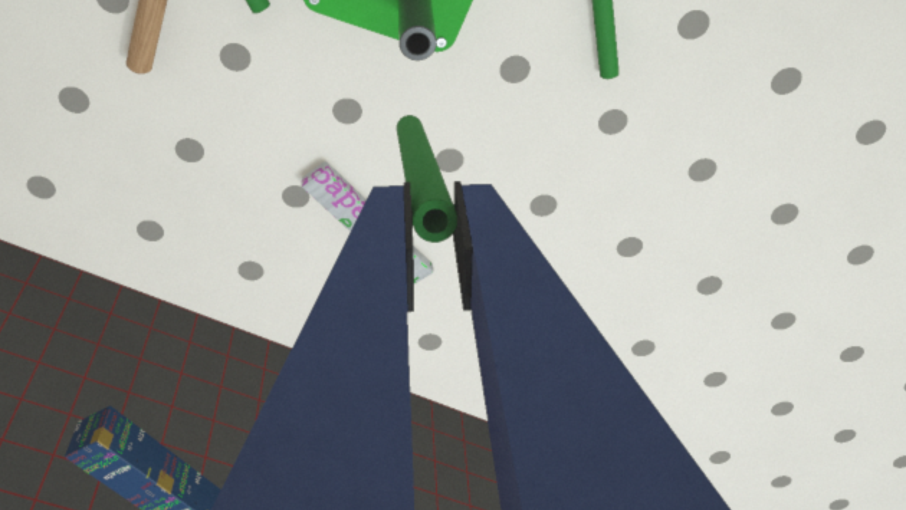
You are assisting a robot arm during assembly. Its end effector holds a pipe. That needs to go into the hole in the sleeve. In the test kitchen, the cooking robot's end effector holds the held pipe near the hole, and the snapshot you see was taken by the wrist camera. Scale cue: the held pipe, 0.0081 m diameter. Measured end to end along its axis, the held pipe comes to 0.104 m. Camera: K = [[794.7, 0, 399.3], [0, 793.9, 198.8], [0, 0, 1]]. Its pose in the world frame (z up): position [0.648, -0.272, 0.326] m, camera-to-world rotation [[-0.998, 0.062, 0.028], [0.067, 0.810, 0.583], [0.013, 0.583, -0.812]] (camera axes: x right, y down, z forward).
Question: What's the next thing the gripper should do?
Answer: Swing the pipe's tail end 2° to the left and 21° away from the viewer, pivoting on its tip. Shift the pipe 4.4 mm to the right and 1.4 mm toward the viewer. Then slide it straight in.
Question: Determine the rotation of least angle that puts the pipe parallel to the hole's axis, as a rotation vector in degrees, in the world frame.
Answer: [-21, 3, 0]
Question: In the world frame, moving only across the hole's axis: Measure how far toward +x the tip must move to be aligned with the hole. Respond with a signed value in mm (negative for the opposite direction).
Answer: -4.4
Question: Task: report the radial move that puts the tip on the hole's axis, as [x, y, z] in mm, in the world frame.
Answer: [-4.4, -1.4, 0.0]
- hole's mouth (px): (417, 44)
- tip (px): (409, 128)
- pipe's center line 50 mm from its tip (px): (418, 160)
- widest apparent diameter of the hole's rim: 23 px
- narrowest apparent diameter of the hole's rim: 21 px
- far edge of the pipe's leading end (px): (410, 141)
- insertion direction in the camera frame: [-0.01, -0.58, 0.81]
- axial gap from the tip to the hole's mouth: 56.2 mm
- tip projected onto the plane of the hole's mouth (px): (405, 48)
